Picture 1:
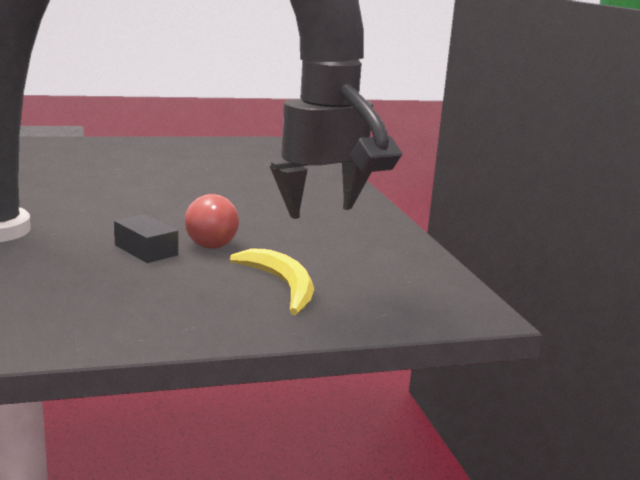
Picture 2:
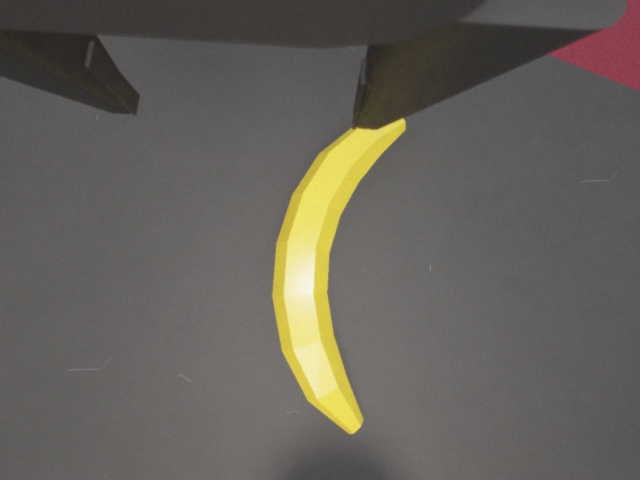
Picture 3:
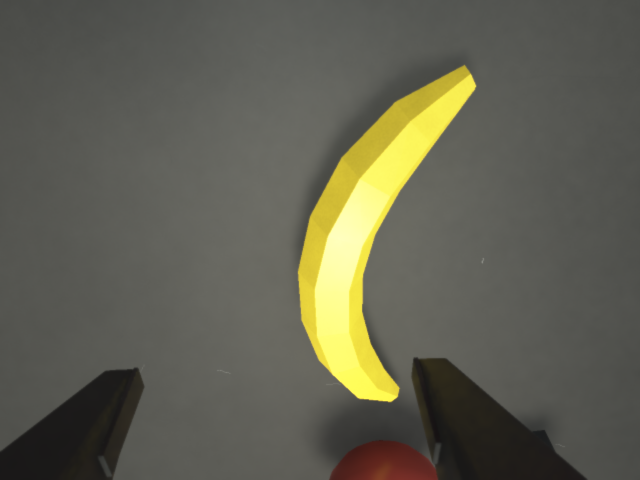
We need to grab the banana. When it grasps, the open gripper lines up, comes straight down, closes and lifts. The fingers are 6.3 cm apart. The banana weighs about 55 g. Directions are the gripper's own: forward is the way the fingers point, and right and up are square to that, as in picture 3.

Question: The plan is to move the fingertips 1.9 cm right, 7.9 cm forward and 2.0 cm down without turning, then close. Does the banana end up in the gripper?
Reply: Yes.

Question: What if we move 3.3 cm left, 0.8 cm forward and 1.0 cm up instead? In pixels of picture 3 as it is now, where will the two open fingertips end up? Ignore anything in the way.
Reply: (0, 328) and (268, 318)

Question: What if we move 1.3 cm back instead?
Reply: (125, 426) and (426, 414)
